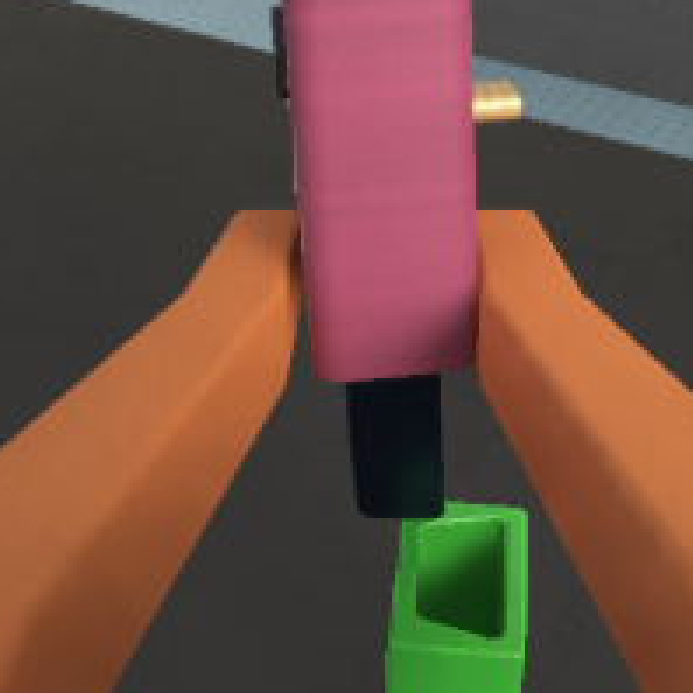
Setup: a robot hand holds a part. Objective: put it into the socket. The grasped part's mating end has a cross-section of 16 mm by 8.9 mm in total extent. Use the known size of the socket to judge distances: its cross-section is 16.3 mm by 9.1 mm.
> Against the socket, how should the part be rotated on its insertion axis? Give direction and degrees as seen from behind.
Clockwise 12°

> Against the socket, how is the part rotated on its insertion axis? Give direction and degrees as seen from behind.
Anticlockwise 12°

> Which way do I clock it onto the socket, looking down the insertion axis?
Clockwise

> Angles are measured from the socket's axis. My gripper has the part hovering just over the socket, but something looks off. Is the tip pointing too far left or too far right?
Too far right.

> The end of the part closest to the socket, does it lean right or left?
It leans right.

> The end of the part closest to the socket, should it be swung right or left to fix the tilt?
It should be swung left.

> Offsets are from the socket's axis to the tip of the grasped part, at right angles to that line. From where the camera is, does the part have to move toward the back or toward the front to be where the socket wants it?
front

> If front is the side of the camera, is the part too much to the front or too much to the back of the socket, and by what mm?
Too much to the back, 9.3 mm.

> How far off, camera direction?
9.3 mm too far from the camera.

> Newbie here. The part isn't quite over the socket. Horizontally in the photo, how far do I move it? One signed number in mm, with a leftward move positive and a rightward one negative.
-7.4 mm

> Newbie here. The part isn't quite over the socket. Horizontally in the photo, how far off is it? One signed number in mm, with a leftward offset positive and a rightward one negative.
+7.4 mm

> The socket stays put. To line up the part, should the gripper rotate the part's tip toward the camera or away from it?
Rotate the tip 10° away from the camera.

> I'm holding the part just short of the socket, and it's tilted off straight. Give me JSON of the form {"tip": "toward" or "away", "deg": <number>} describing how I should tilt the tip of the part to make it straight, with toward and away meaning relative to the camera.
{"tip": "away", "deg": 10}

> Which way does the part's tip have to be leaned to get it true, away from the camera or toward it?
Away
